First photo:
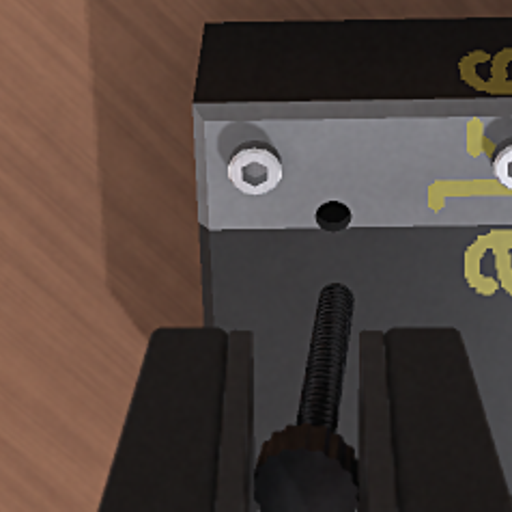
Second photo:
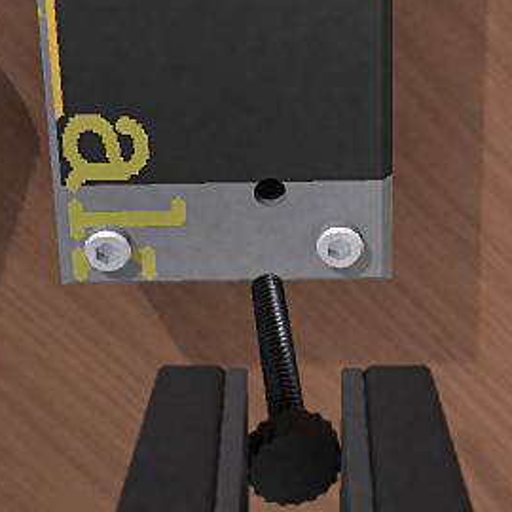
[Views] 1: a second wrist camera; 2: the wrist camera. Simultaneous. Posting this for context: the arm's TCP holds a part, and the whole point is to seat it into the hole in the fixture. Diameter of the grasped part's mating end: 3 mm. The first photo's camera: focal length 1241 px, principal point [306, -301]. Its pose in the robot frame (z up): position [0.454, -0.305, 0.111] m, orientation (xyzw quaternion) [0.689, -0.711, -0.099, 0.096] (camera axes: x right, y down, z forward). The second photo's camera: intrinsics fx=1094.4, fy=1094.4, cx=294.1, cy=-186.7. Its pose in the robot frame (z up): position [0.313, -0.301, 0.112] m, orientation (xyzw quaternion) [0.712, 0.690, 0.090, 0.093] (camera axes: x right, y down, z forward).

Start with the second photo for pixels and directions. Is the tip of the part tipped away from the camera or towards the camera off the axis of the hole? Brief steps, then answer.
If it were straight, the part would be seen about 38° from end-on
It's seen about 42° from end-on
Its tail end leans 42 - 38 = 4° away from the camera, so its tip points towards the camera
Answer: towards

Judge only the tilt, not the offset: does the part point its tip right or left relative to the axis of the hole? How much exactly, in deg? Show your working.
Tip at [267, 285]
10 mm back along its center line: [280, 372]
If it were straight, that would be at [264, 367]
The difference has a component of 16.5 px right
At about 12.15 px/mm, that's 16.5 / 12.15 = 1.4 mm
Its tail end leans asin(1.4 / 10) = 8° that way, so its tip points left
Answer: 8° left

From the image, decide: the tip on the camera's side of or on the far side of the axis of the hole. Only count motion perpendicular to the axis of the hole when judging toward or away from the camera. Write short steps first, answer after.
The second photo: tip at [267, 285], hole at [270, 192]
The first photo: tip at [337, 297], hole at [333, 216]
Let g be the gap along the axis, d the offset away from the second photo's camera, and s the offset to the right in the second photo
s ≈ 0.0 mm
In the second photo it looks 8.0 mm out along the axis: 0.56 g + 0.83 d = 8.0
In the first photo it looks 6.1 mm out along the axis: 0.62 g - 0.78 d - 0.05 s = 6.1
Solving: g = 11.9 mm, d = 1.6 mm
Answer: far side
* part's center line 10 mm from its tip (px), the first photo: [322, 390]
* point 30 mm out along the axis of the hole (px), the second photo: [261, 430]
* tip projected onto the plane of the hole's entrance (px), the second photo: [269, 206]
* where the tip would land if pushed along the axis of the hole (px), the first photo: [333, 201]

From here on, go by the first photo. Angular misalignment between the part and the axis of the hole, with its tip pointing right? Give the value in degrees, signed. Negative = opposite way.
8

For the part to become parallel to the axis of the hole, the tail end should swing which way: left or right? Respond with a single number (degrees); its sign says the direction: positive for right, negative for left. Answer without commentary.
8
